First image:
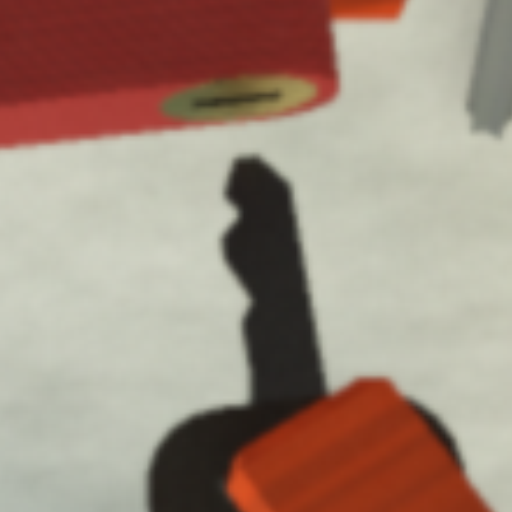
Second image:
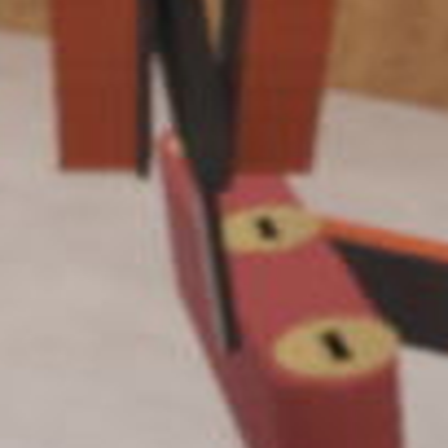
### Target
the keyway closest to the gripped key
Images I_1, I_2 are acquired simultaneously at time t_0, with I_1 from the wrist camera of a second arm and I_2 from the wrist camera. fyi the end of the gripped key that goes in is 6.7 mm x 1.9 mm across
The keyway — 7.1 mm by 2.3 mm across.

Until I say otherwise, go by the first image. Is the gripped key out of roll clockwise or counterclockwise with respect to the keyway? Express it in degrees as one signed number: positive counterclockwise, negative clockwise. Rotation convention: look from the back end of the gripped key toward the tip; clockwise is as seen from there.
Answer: -2
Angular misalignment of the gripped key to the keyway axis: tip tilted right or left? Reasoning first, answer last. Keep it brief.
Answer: Tip at (245, 158)
20 mm back along its center line: (284, 383)
If it were straight, that would be at (271, 383)
The difference has a component of 12.6 px right
At about 12.14 px/mm, that's 12.6 / 12.14 = 1.0 mm
Its back end leans asin(1.0 / 20) = 3° that way, so its tip points left
Answer: Left
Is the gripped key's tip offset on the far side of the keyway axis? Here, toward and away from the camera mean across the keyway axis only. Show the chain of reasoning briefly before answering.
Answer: The first image: tip at (245, 158), keyway at (237, 99)
The second image: tip at (230, 348), keyway at (336, 346)
Let g be the gap along the axis, d the offset away from the first image's camera, and s the offset to the right in the first image
s ≈ 0.1 mm
In the first image it looks 5.2 mm out along the axis: 0.96 g + 0.27 d = 5.2
In the second image it looks -10.8 mm across the axis (right is positive): -0.97 d + 0.23 s = -10.8
Solving: g = 2.3 mm, d = 11.2 mm
Answer: Yes
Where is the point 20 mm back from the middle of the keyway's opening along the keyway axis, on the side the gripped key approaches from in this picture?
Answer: (265, 338)
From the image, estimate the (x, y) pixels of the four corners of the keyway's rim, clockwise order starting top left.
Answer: (193, 100), (282, 90), (281, 98), (194, 108)
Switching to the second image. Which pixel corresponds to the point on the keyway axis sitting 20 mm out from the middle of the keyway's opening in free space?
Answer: (319, 170)
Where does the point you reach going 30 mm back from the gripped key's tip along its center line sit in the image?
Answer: (187, 82)
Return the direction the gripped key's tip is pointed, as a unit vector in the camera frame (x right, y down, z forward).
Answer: [0.20, 0.84, 0.51]
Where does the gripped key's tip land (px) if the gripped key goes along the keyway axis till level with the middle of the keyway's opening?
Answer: (233, 368)
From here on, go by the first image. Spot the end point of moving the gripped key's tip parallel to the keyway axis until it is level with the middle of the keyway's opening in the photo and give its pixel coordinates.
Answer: (242, 132)
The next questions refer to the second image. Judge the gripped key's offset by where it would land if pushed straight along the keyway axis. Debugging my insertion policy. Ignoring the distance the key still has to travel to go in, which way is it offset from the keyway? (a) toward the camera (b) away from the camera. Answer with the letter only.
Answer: a
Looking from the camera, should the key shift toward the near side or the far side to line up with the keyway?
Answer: Far side
